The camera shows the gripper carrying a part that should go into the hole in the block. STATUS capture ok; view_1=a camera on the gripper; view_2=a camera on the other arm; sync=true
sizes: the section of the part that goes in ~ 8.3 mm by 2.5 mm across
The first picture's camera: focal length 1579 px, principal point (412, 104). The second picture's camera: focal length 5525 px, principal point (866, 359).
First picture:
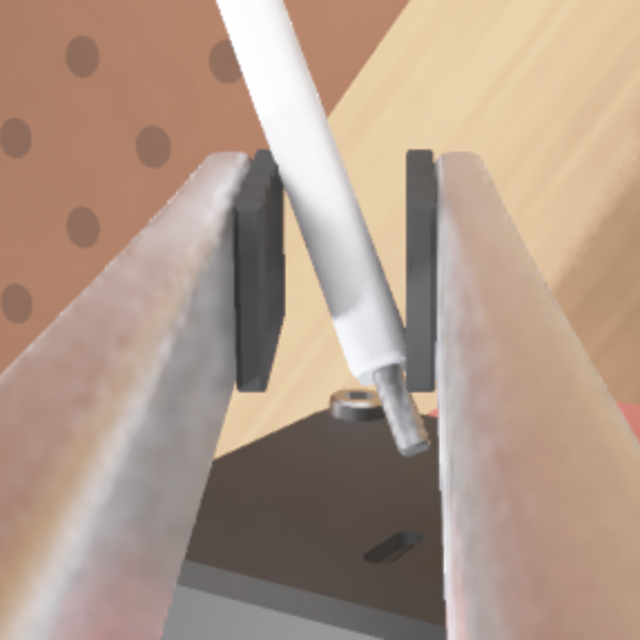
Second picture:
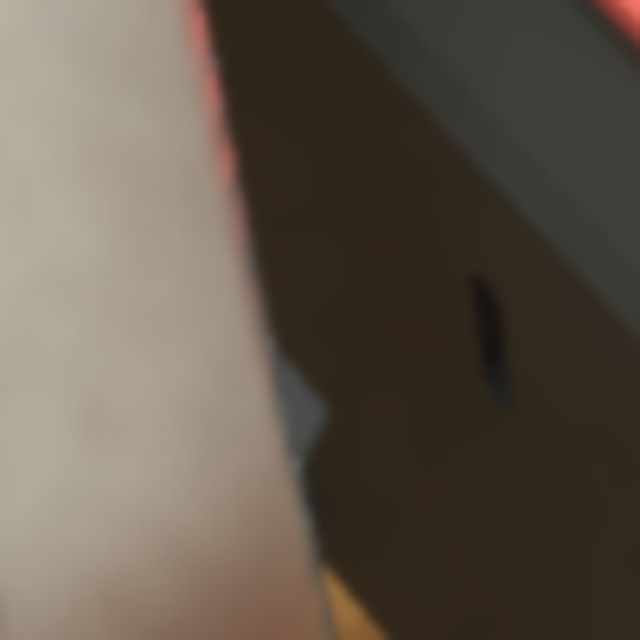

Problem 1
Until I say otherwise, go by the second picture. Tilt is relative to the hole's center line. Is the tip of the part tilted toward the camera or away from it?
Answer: away
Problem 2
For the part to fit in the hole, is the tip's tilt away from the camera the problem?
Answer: Yes
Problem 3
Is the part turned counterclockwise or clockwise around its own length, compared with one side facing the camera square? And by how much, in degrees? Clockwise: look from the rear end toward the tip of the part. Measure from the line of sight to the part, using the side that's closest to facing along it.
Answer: Clockwise, 35.5°
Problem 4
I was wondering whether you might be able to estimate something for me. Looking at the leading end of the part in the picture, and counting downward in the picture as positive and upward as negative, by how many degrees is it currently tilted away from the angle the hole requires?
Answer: -28.4°
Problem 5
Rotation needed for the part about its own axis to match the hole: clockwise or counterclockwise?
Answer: Clockwise
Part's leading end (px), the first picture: (416, 450)
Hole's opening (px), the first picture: (394, 547)
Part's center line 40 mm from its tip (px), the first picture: (260, 25)
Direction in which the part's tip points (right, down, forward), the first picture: [0.35, 0.90, -0.26]
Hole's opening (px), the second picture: (493, 344)
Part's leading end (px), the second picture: (269, 360)
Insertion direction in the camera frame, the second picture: [0.82, -0.45, 0.36]
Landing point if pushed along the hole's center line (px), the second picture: (453, 264)
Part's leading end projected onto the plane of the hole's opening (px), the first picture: (410, 564)
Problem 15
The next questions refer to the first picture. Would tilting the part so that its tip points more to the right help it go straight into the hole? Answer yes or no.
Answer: no
